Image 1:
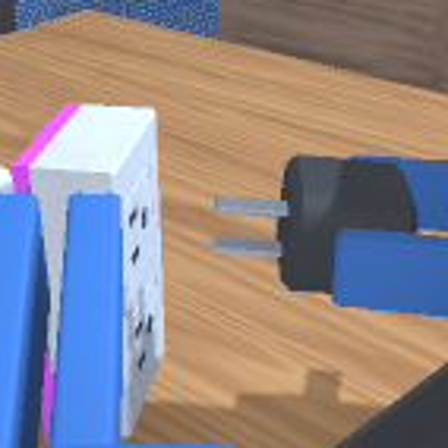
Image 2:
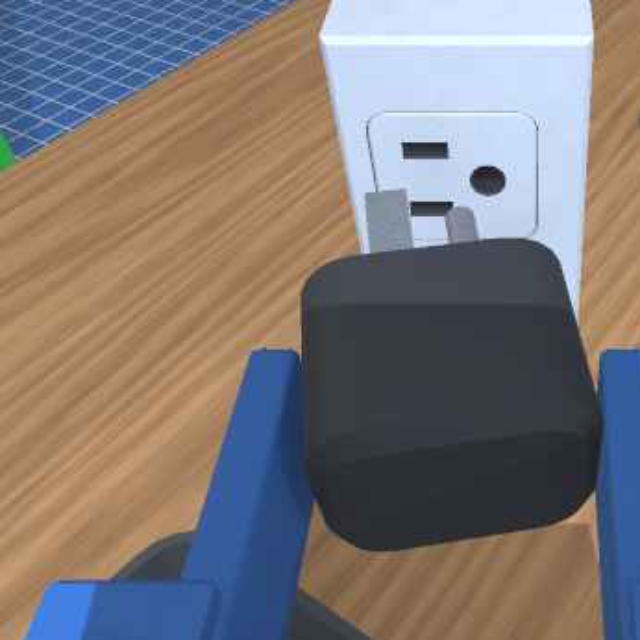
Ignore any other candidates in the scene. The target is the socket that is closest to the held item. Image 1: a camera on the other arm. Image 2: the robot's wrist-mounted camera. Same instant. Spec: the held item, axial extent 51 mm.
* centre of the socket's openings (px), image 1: [139, 227]
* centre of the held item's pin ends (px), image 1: [215, 214]
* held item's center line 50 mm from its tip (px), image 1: [398, 230]
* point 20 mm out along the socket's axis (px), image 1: [207, 233]
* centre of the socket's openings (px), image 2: [456, 180]
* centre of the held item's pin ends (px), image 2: [422, 219]
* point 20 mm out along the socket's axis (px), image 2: [449, 249]
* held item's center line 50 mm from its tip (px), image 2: [463, 492]
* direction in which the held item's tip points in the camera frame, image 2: [-0.18, -0.80, 0.58]
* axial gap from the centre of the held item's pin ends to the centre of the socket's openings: 22.8 mm
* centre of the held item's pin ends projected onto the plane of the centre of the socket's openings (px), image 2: [434, 141]
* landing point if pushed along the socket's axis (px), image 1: [134, 207]

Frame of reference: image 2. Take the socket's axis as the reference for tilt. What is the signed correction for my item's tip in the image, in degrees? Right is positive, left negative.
11.2°

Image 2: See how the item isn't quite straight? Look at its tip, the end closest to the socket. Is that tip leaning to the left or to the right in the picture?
Left

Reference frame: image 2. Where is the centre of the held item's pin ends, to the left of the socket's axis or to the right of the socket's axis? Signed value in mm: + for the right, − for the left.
-4.8

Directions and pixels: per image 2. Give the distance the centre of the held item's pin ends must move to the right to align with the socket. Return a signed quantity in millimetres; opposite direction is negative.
+4.8

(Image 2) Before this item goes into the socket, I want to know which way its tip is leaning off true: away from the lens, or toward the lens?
Toward the lens

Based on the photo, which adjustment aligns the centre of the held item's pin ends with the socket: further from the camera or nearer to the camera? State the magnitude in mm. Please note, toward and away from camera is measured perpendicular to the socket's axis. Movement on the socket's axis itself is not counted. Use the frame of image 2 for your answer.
further, 7.6 mm

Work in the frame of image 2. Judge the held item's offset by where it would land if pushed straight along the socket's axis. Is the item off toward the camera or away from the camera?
toward the camera
